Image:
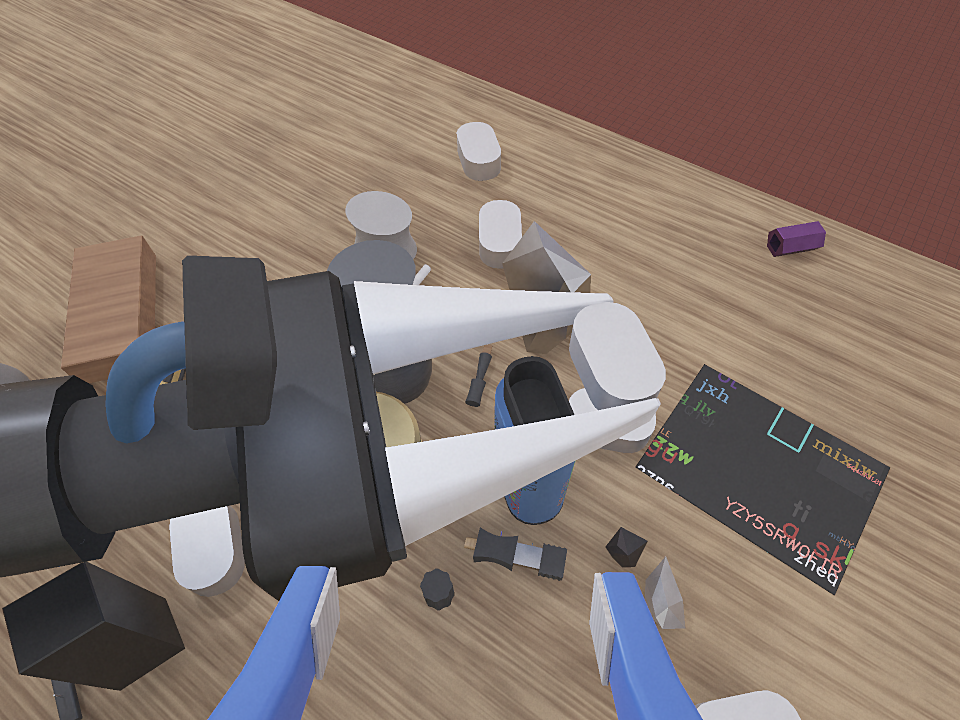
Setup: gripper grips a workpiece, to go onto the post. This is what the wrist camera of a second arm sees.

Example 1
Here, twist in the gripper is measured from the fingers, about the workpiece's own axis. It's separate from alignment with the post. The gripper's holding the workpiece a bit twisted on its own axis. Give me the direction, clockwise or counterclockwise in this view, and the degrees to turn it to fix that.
Clockwise, 2°
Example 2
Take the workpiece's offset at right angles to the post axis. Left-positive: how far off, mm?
-27.7 mm
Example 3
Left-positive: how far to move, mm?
27.7 mm
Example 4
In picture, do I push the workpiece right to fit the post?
No
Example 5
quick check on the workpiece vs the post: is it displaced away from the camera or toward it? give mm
away from the camera, 21.4 mm
